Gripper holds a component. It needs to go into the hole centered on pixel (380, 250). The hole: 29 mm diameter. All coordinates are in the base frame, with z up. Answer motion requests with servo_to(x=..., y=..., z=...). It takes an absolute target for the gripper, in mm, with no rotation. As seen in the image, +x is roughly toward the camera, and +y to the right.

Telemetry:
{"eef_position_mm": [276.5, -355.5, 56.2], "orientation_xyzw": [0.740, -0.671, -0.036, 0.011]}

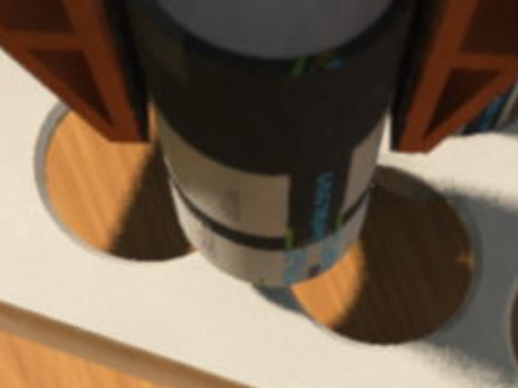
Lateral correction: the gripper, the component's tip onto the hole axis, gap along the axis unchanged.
servo_to(x=278.3, y=-338.9, z=56.2)

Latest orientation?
[0.740, -0.671, -0.036, 0.011]
